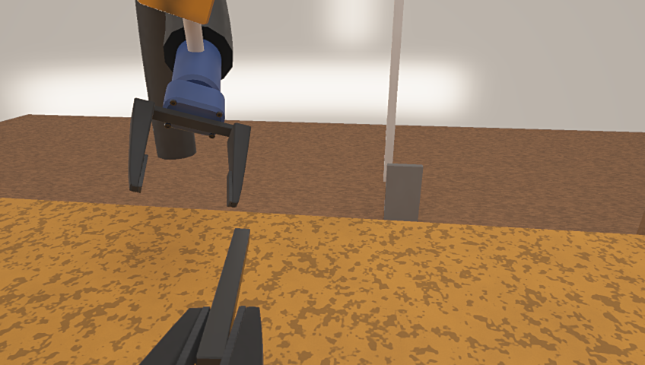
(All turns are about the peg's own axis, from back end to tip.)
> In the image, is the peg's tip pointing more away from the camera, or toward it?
Away

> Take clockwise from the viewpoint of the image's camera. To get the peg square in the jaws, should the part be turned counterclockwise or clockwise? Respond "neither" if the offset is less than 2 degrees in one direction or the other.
Counterclockwise
